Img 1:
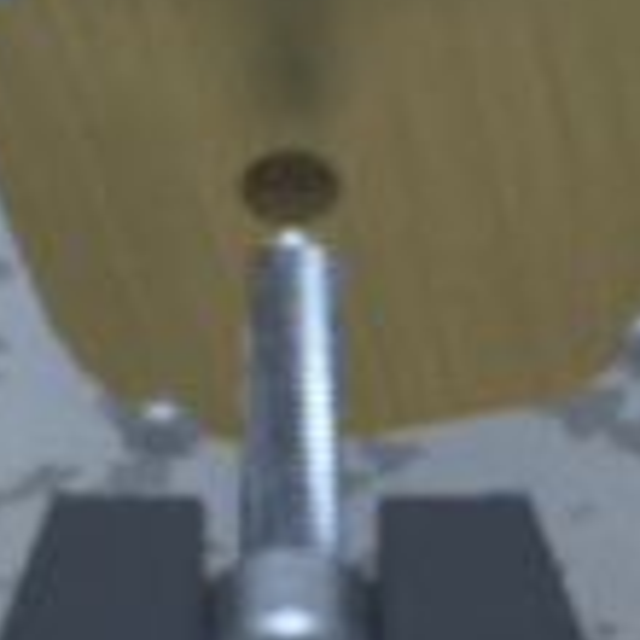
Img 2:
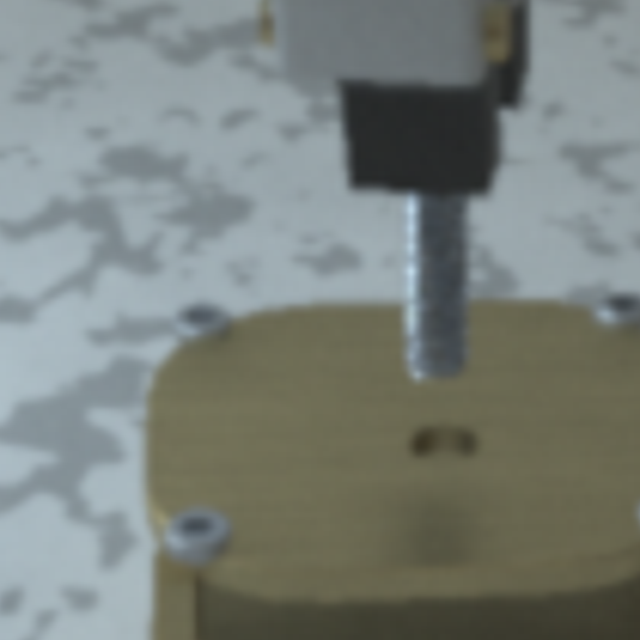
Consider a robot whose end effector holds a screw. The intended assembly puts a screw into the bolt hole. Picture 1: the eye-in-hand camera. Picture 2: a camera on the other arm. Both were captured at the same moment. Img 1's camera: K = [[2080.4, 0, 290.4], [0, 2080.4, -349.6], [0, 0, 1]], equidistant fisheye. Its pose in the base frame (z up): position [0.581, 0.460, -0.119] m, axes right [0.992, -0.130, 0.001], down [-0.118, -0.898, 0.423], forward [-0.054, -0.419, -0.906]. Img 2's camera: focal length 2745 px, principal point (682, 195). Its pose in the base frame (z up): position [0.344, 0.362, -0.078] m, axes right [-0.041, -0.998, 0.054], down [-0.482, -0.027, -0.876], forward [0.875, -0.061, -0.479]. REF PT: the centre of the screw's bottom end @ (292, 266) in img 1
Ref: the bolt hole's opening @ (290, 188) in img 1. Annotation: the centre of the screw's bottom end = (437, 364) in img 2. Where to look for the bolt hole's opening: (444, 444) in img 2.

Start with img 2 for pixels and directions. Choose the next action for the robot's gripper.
Move the screw 0.8 mm right. Then push it straight in.
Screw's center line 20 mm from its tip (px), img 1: (291, 491)
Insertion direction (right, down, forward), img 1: [0.00, -0.42, 0.91]
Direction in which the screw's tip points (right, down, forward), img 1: [0.00, -0.41, 0.91]
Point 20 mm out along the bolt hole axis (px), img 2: (447, 268)
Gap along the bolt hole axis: 9.1 mm
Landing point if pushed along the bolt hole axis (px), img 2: (436, 442)
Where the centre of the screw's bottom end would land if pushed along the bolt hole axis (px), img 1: (291, 179)
